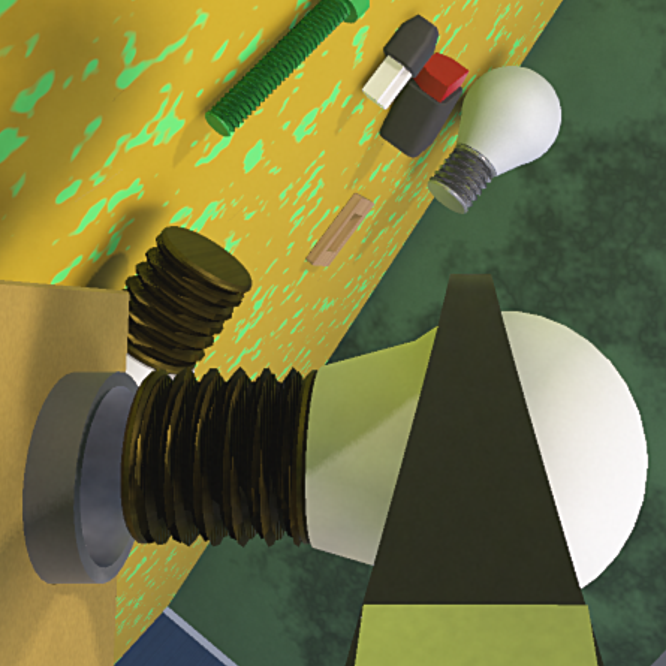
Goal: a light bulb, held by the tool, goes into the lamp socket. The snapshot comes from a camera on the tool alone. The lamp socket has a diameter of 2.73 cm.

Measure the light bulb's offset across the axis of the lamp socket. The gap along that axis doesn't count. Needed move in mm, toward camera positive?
-9.2 mm
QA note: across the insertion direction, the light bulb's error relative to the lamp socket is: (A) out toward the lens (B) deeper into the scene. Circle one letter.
A
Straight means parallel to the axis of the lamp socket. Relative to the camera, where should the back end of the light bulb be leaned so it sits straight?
Toward the camera
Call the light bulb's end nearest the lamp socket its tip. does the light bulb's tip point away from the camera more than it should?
no
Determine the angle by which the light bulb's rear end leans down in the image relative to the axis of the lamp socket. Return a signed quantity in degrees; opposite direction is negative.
1
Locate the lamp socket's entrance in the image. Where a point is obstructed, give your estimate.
(114,474)
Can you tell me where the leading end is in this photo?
(146,454)
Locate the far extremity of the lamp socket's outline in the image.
(143,473)
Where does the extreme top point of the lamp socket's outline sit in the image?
(122,386)
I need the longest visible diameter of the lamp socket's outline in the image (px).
182
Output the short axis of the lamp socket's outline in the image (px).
62
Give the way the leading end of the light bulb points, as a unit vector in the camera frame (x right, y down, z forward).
[-1.00, 0.00, 0.00]
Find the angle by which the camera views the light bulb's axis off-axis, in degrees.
74
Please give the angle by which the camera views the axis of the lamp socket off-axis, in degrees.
70
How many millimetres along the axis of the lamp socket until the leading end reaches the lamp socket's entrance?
7.9 mm
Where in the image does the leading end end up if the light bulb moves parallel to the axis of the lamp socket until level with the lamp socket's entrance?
(94,455)
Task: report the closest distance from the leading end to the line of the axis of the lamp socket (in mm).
9.7
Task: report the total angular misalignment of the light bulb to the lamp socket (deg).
2
